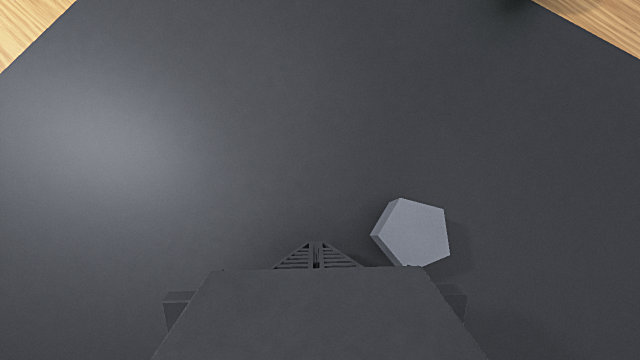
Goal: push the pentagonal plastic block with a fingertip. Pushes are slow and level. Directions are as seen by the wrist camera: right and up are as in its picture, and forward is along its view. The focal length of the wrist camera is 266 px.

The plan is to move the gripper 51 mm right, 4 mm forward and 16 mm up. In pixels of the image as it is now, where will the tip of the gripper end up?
[407, 223]

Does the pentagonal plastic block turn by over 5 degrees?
Yes.
